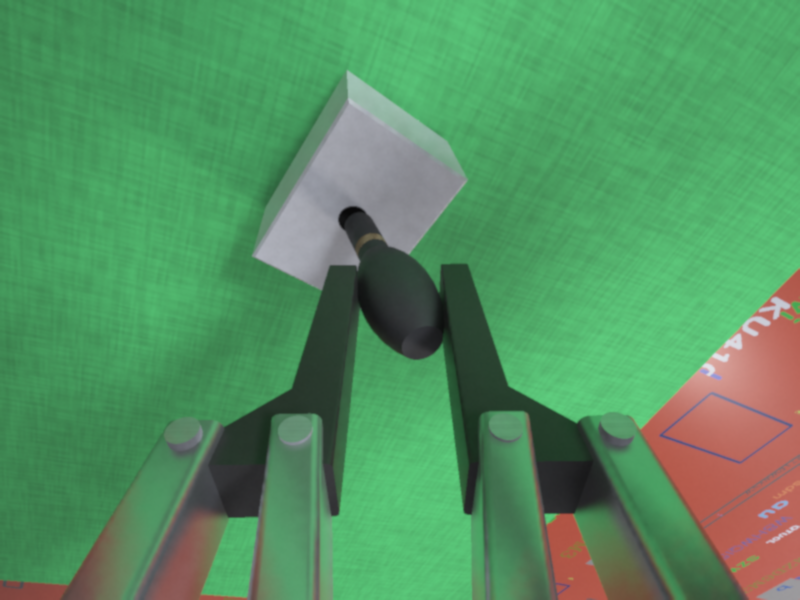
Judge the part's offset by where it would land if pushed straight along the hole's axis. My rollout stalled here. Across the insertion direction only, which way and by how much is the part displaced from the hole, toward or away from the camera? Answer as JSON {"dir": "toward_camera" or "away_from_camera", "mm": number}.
{"dir": "away_from_camera", "mm": 0.6}
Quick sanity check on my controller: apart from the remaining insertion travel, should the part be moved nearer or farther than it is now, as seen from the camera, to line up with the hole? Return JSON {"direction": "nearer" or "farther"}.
{"direction": "nearer"}
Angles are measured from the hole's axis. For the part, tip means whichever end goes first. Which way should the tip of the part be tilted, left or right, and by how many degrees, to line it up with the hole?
Right, 13 degrees
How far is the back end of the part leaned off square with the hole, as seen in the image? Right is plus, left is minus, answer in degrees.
13°
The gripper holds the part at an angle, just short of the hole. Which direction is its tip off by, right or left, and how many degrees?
Left, 13 degrees
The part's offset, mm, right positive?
1.4 mm
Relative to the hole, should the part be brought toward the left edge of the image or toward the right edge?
It should be brought toward the left edge.
